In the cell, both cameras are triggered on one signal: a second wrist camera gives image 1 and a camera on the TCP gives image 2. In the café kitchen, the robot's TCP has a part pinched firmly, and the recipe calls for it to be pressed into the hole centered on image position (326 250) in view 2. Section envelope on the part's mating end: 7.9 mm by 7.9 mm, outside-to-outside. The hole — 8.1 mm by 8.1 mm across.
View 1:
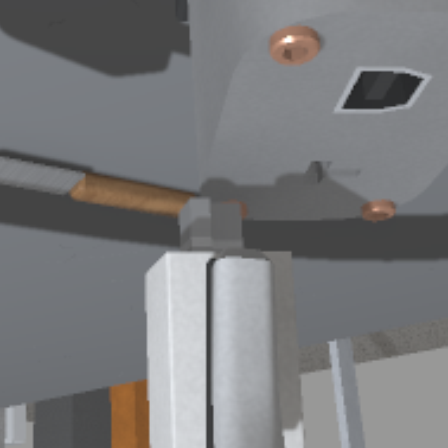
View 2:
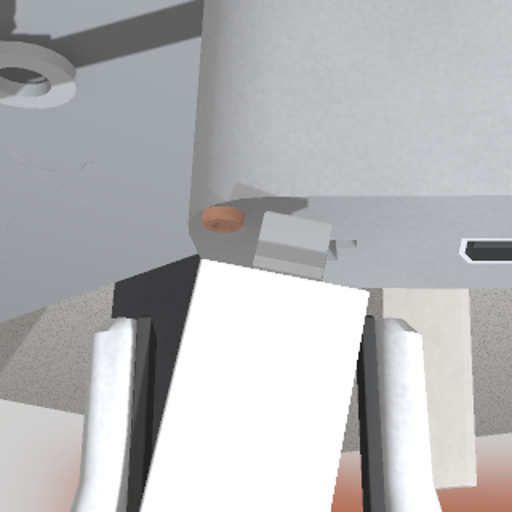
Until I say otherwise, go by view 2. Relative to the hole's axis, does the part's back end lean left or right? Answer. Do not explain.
Left
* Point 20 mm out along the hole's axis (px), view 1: (350, 307)
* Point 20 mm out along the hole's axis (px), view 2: (324, 398)
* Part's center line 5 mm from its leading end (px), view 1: (213, 238)
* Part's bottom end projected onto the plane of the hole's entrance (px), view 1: (209, 180)
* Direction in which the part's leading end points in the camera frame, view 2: [0.21, -0.91, 0.35]
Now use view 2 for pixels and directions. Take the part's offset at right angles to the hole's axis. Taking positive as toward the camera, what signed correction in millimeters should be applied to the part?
-17.4 mm
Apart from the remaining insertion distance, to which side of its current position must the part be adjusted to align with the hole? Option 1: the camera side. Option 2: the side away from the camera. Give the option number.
2
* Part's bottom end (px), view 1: (211, 204)
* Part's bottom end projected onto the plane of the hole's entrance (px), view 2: (299, 200)
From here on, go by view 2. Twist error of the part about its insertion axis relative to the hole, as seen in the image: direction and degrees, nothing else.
clockwise 5°
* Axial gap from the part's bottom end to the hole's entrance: 3.6 mm
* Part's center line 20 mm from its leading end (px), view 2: (263, 393)
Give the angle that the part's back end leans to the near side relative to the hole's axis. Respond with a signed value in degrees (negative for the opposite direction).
-1
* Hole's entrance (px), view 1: (332, 173)
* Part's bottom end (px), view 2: (298, 228)
